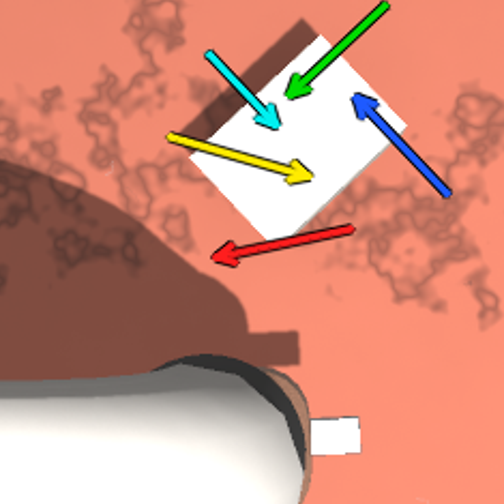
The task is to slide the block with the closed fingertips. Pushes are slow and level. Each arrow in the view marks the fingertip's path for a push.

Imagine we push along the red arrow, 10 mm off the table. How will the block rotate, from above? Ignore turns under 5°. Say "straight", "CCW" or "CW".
CW
